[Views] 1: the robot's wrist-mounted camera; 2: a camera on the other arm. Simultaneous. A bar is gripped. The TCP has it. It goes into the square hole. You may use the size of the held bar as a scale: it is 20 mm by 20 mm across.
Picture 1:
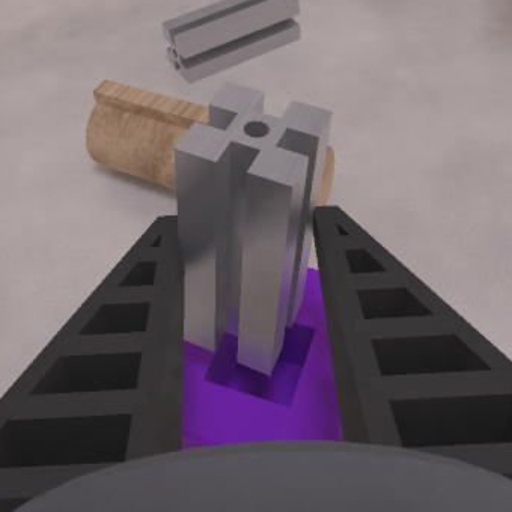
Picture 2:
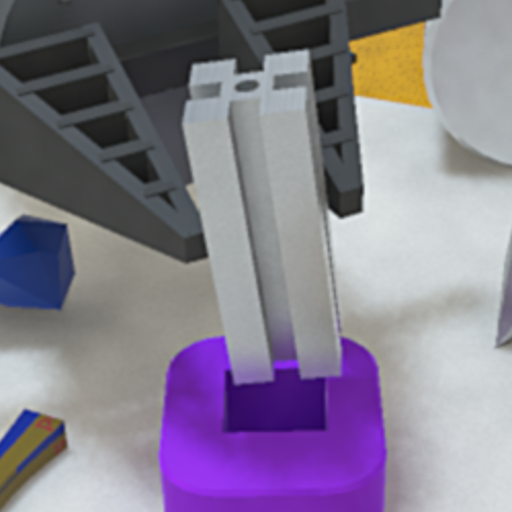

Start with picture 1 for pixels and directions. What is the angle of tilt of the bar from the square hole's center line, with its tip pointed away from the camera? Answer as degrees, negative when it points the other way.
1
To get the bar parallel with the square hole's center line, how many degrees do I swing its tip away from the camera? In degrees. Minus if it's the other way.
-1
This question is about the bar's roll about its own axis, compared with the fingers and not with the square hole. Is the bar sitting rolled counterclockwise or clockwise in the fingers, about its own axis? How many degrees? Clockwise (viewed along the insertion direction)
26° clockwise
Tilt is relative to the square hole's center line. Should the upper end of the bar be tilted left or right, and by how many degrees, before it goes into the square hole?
Left, 7 degrees
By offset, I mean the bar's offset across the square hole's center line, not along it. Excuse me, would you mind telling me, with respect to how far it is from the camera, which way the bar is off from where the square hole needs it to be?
Too far from the camera
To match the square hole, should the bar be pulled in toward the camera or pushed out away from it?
Pulled in
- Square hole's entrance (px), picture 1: (261, 353)
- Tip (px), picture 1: (244, 320)
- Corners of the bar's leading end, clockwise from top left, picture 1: (222, 271), (302, 302), (269, 375), (183, 339)
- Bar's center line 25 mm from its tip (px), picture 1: (248, 247)
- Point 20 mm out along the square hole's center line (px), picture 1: (254, 303)
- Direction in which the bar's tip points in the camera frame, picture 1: [-0.02, 0.74, 0.67]
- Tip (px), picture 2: (289, 346)
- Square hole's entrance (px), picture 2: (275, 399)
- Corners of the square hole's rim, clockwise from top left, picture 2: (224, 369), (325, 367), (329, 430), (222, 432)
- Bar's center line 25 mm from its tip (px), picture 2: (271, 238)
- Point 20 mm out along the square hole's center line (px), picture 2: (273, 315)
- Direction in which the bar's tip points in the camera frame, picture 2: [0.19, 0.72, 0.67]
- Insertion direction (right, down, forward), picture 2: [0.07, 0.76, 0.65]
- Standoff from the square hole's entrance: 12.7 mm
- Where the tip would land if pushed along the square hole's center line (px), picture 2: (289, 398)
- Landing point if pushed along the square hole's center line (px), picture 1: (249, 350)
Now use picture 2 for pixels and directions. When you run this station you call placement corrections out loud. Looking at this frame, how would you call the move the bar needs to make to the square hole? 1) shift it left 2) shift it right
1
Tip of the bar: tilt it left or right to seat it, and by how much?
Left by 7°
